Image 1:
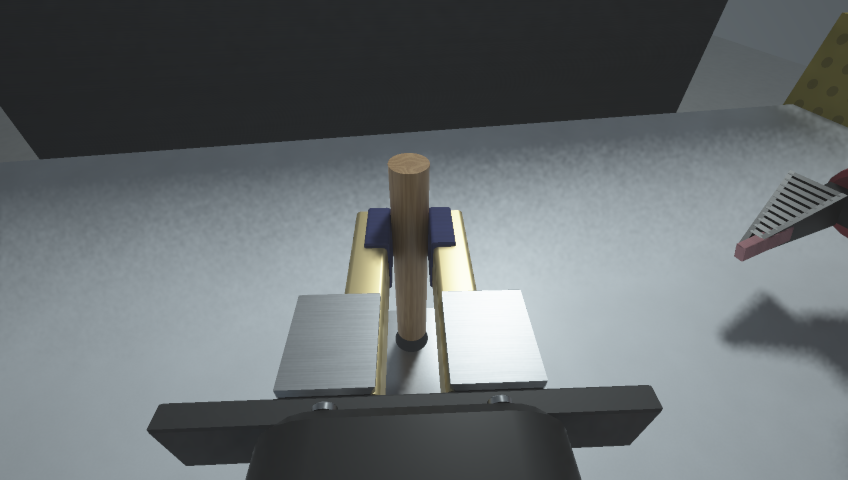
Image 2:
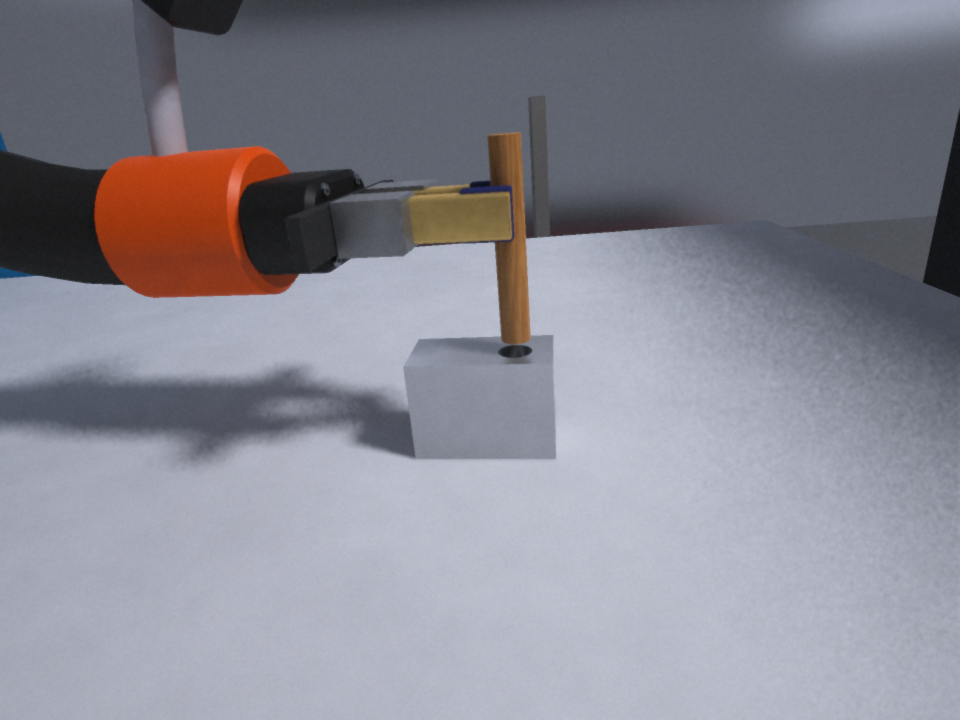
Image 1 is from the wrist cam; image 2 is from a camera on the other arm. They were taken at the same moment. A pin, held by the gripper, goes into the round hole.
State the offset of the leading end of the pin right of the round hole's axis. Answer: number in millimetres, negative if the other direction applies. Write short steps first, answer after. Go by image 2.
Leading end at (515,338), round hole at (515,351)
Gap along the axis ≈ 5.9 mm
Pushed straight in, it lands at (516,351)
Its miss has a component of 1.5 px right
Scale that way ≈ 2.28 px/mm
Offset = 1.5 / 2.28 = 0.7 mm
Final answer: 0.7
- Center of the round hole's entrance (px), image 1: (411,337)
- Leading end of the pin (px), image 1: (411,328)
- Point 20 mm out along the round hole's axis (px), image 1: (411,310)
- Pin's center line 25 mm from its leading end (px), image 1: (411,292)
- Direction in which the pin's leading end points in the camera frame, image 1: [-0.02, 0.75, 0.66]
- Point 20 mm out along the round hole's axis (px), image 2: (512,307)
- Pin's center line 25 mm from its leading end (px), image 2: (512,283)
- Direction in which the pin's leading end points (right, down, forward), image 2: [0.08, 0.92, 0.38]
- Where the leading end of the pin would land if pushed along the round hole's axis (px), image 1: (412,336)

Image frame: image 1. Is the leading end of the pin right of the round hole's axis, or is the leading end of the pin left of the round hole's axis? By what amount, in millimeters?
0.2 mm right

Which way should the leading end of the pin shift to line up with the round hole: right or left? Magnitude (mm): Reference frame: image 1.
0.2 mm left
